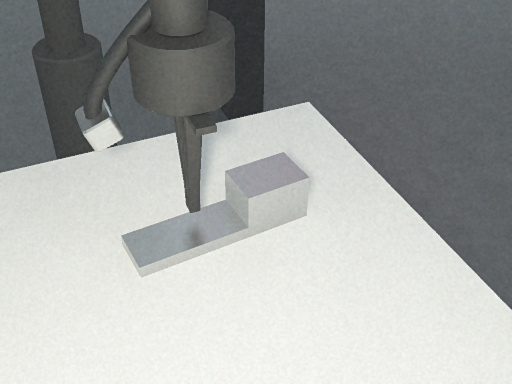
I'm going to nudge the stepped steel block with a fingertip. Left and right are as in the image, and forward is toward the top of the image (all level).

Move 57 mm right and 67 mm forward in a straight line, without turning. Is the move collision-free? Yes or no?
No
